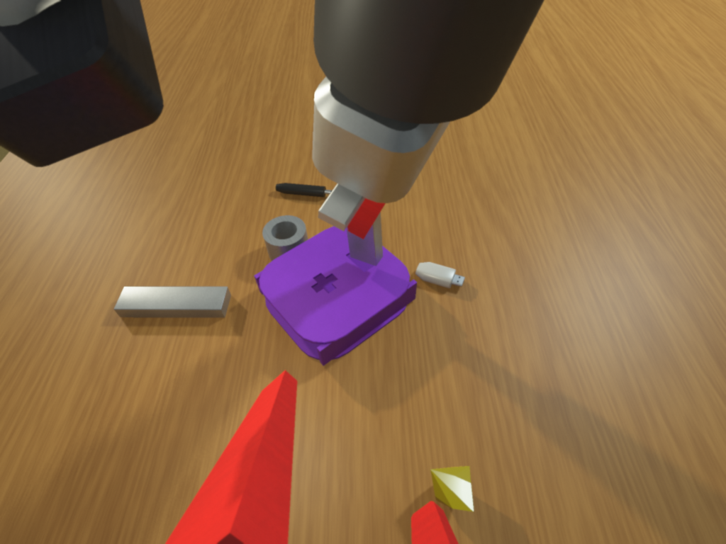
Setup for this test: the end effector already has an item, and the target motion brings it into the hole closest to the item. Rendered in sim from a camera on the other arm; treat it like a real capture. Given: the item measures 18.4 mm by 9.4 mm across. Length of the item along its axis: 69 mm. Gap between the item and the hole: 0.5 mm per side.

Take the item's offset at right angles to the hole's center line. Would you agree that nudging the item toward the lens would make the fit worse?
Yes

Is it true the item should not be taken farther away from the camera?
No

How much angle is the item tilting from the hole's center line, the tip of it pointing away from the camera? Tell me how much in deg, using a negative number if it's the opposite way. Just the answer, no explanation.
-2

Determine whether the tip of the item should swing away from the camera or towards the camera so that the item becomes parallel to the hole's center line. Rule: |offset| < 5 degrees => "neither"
neither

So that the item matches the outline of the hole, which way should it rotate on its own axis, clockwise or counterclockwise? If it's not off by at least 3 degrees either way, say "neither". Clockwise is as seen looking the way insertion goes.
Clockwise

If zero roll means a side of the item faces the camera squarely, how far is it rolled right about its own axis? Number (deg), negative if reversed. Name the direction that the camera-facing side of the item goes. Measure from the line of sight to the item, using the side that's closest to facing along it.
-32

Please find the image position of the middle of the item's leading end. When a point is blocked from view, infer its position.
(366, 256)

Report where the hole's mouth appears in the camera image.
(361, 259)

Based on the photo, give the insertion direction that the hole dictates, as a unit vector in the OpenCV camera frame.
[0.04, 0.64, 0.77]

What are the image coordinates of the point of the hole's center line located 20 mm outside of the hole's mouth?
(359, 237)

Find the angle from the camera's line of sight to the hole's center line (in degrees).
41

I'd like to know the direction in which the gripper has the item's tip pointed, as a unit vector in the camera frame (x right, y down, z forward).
[0.07, 0.67, 0.74]

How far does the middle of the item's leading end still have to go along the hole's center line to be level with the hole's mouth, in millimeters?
8.2 mm

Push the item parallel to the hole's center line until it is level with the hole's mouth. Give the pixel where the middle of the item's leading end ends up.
(367, 265)
